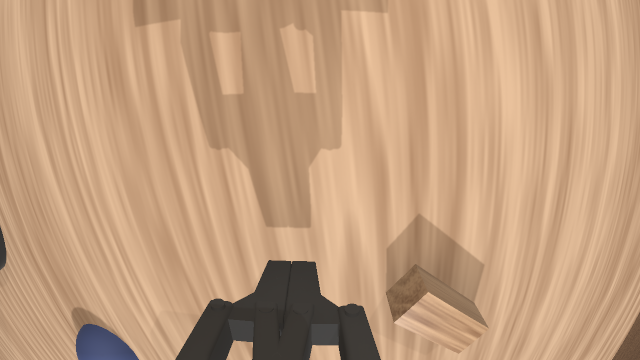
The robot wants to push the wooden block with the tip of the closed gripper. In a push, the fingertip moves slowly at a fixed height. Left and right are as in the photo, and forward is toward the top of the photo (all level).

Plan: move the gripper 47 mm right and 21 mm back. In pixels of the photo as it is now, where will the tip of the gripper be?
(403, 307)

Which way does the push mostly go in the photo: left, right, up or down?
right

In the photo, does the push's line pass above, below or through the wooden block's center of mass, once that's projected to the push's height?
Through it

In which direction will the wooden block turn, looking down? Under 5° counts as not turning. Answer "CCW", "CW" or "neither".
neither

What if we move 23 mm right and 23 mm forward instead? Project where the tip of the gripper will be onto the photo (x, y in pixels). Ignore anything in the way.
(355, 218)

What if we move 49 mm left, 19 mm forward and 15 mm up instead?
(148, 242)
